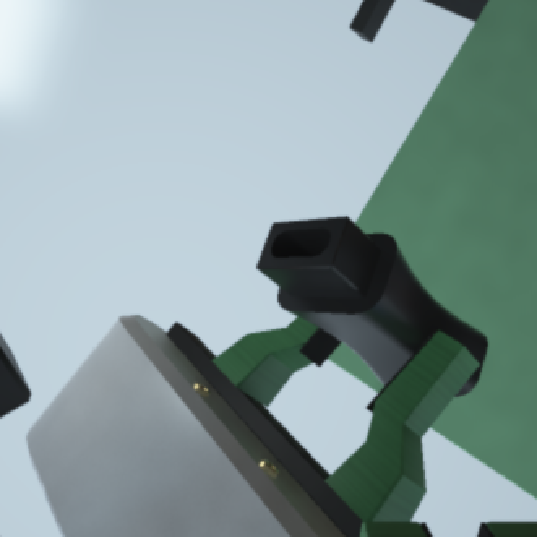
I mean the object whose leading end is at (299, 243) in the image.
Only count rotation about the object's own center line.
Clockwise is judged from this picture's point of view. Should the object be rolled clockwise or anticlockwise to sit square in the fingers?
clockwise
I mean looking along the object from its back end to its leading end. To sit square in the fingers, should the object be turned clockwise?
no
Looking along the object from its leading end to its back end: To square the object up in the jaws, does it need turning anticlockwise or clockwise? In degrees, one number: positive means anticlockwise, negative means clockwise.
-26
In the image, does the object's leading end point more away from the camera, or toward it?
toward
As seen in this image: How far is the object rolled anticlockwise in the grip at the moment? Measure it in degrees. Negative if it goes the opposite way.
26
